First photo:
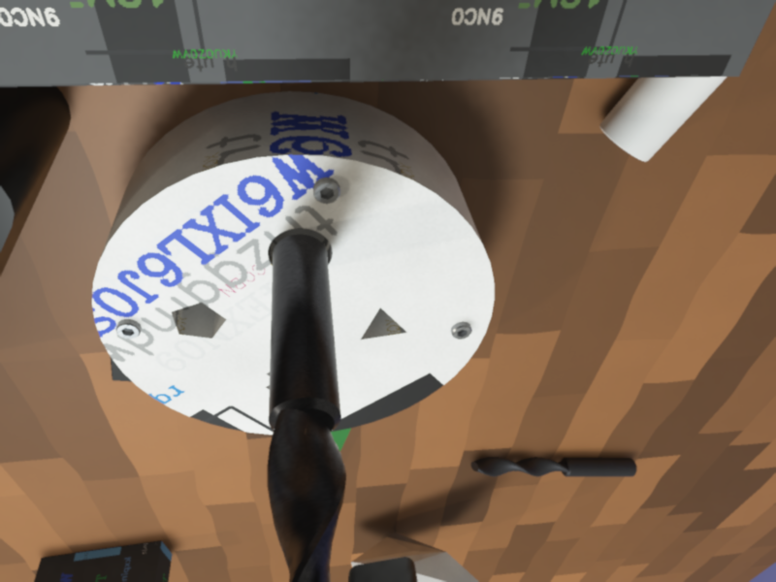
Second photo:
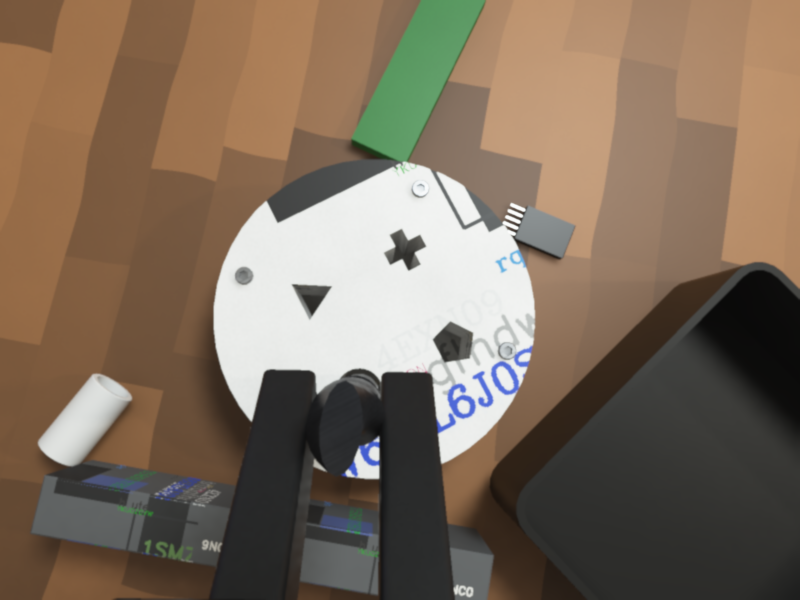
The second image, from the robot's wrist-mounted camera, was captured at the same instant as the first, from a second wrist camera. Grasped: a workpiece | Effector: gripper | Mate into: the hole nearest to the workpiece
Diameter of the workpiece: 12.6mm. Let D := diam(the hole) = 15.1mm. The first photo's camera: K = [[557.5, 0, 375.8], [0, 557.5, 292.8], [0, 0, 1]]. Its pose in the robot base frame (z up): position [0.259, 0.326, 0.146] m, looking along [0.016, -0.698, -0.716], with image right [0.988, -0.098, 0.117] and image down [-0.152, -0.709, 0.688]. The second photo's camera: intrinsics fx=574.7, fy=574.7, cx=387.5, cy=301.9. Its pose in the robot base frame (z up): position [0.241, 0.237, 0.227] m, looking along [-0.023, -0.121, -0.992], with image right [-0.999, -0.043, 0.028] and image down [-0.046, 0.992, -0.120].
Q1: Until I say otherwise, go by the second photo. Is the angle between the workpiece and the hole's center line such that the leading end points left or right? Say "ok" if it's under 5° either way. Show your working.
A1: Leading end at (359, 393)
50 mm back along its center line: (353, 403)
If it were straight, that would be at (354, 402)
The difference has a component of 0.3 px left
At about 4.4 px/mm, that's 0.3 / 4.4 = 0.1 mm
Its tail end leans asin(0.1 / 50) = 0° that way
Final answer: ok
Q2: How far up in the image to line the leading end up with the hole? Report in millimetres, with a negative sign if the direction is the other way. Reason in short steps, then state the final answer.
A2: Leading end at (359, 393), hole at (359, 392)
Gap along the axis ≈ 0.2 mm
Pushed straight in, it lands at (359, 393)
Its miss has a component of 1.7 px down in the image
Scale that way ≈ 3.22 px/mm
Offset = 1.7 / 3.22 = 0.5 mm
Final answer: 0.5
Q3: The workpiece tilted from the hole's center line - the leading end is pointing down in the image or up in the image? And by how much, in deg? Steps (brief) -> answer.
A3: Leading end at (359, 393)
50 mm back along its center line: (353, 403)
If it were straight, that would be at (354, 402)
The difference has a component of 1.2 px down in the image
At about 4.45 px/mm, that's 1.2 / 4.45 = 0.3 mm
Its tail end leans asin(0.3 / 50) = 0° that way
Final answer: 0°
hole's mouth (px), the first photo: (300, 253)
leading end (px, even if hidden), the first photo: (300, 252)
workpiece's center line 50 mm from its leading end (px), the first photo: (305, 439)
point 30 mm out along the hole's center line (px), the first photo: (303, 351)
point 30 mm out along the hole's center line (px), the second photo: (356, 396)
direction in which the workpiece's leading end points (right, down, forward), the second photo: [-0.03, 0.11, 0.99]
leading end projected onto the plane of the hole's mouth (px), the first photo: (300, 252)
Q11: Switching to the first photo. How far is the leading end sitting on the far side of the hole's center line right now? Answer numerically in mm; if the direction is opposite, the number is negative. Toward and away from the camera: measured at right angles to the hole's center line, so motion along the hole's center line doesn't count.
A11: -0.5
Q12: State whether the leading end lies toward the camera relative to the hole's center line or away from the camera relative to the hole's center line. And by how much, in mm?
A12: toward, 0.5 mm
